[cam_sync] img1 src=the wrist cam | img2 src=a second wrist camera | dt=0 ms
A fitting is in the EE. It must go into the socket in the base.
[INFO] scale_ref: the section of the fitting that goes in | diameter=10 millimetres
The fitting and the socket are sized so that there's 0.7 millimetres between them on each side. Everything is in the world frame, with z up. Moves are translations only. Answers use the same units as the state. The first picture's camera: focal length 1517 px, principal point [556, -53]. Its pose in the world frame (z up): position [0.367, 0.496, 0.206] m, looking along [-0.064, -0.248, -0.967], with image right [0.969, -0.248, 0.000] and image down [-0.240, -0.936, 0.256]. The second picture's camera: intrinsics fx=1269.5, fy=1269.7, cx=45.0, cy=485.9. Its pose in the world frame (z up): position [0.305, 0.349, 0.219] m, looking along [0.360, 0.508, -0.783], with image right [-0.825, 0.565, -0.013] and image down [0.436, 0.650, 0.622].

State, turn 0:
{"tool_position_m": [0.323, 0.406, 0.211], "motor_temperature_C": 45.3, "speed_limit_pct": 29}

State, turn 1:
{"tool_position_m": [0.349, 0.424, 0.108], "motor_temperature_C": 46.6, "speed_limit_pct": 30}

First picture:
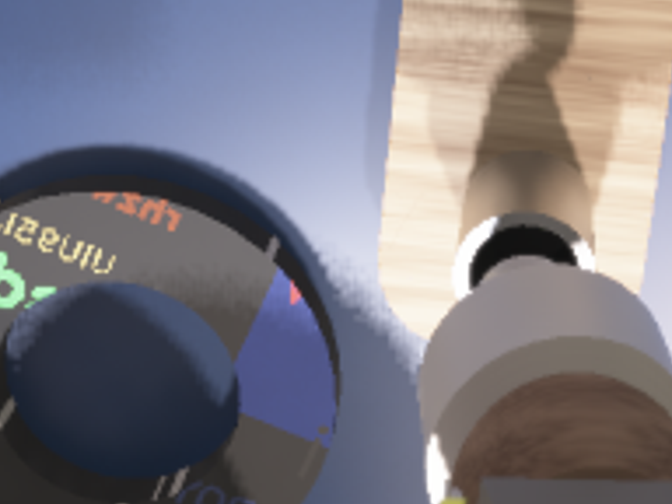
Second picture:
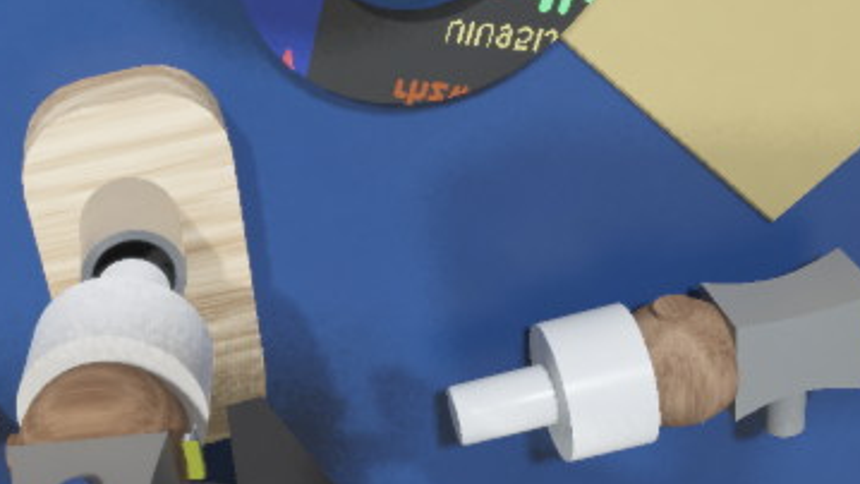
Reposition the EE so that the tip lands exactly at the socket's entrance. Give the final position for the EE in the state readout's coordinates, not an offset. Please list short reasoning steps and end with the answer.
Now at [0.349, 0.424, 0.108]
Move by [0.000, 0.000, -0.004]
x: 0.349 + 0.000 = 0.349
y: 0.424 + 0.000 = 0.424
z: 0.108 - 0.004 = 0.104
Final answer: [0.349, 0.424, 0.104]
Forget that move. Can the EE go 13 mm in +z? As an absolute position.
[0.349, 0.424, 0.121]
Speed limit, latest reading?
30%
